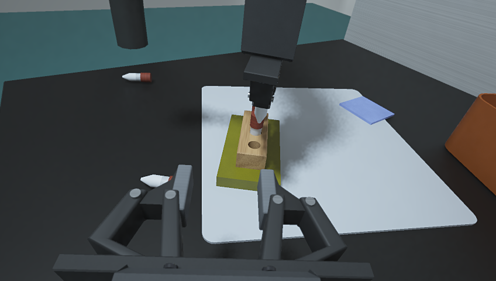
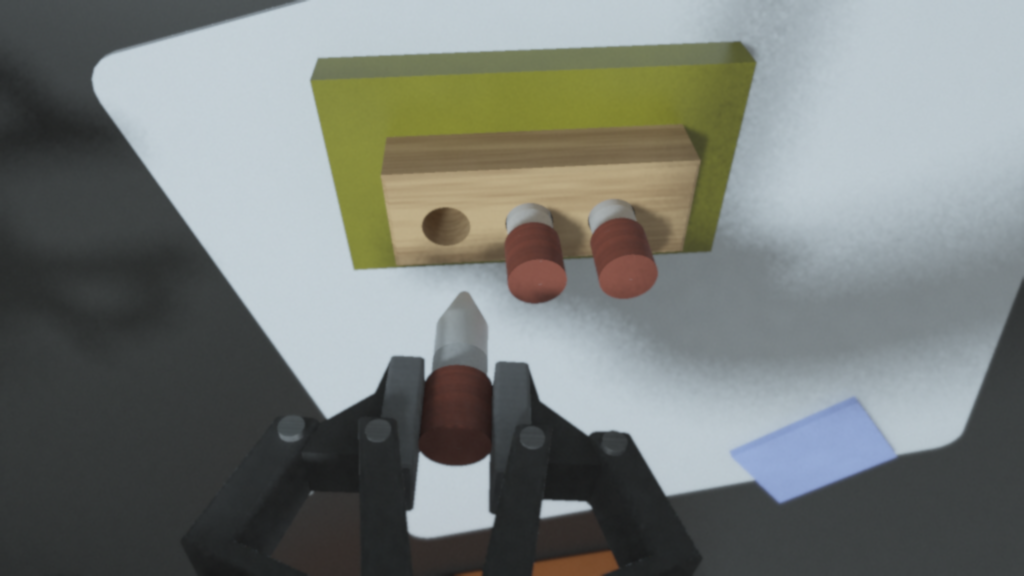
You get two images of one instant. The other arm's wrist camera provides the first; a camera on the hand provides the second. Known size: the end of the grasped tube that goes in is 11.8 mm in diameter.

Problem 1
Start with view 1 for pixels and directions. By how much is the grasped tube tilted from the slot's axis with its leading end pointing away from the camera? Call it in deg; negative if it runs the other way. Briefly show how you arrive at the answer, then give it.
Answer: Leading end at (259, 122)
10 mm back along its center line: (260, 113)
If it were straight, that would be at (260, 113)
The difference has a component of 0.3 px closer to the camera
At about 0.56 px/mm, that's 0.3 / 0.56 = 0.5 mm
Its back end leans asin(0.5 / 10) = 3° that way, so its leading end points farther from the camera
Answer: 3
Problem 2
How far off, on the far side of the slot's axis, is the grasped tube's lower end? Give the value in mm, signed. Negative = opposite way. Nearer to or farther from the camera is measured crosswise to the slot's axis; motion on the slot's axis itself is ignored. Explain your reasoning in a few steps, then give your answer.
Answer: View 1: leading end at (259, 122), slot at (254, 144)
View 2: leading end at (464, 295), slot at (446, 226)
Let g be the gap along the axis, d the offset away from view 1's camera, and s the offset to the right in view 1
s ≈ 1.6 mm
In view 1 it looks 22.2 mm out along the axis: 0.78 g + 0.62 d = 22.2
In view 2 it looks 4.6 mm across the axis (right is positive): 1.0 d + 0.07 s = 4.6
Solving: g = 24.9 mm, d = 4.5 mm
Answer: 4.5
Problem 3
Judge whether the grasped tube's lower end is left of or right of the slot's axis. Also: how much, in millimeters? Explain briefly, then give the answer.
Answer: Leading end at (259, 122), slot at (254, 144)
Gap along the axis ≈ 24.8 mm
Pushed straight in, it lands at (256, 142)
Its miss has a component of 1.6 px right
Scale that way ≈ 0.98 px/mm
Offset = 1.6 / 0.98 = 1.6 mm
Answer: right, 1.6 mm
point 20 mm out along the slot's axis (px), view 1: (256, 128)
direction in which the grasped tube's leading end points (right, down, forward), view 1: [-0.10, 0.75, 0.66]
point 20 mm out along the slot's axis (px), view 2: (445, 277)
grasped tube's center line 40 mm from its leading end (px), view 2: (455, 438)
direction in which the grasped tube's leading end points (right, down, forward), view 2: [-0.01, -0.69, 0.73]
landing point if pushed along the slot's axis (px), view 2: (463, 231)
